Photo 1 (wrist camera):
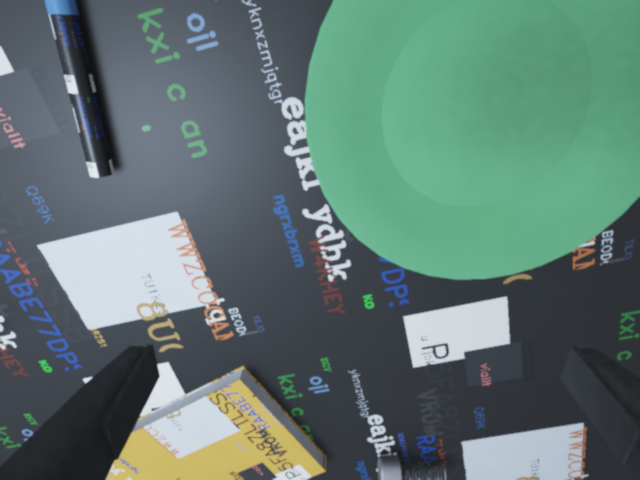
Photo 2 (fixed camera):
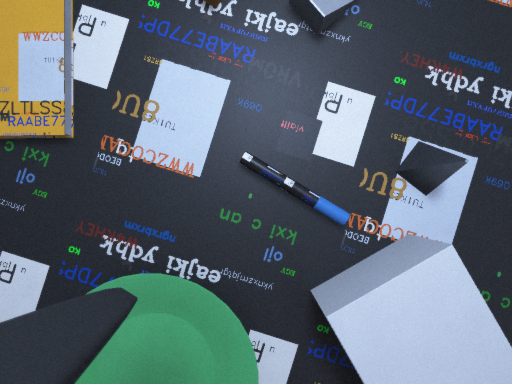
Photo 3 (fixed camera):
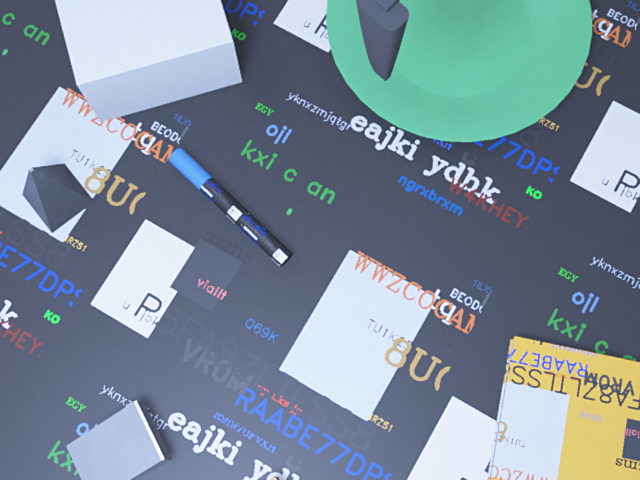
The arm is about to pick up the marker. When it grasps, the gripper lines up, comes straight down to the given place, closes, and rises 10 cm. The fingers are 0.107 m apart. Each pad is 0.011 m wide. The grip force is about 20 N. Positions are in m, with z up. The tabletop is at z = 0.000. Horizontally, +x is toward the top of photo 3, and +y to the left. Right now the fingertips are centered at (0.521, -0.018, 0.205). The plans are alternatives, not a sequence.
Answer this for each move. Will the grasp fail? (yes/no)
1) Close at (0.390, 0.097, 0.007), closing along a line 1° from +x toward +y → yes
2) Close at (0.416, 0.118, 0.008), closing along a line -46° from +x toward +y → no
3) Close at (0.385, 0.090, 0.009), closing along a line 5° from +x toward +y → yes
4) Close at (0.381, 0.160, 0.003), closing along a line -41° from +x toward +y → yes
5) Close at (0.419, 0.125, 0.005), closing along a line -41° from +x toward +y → no
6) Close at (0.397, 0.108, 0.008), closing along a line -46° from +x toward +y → no
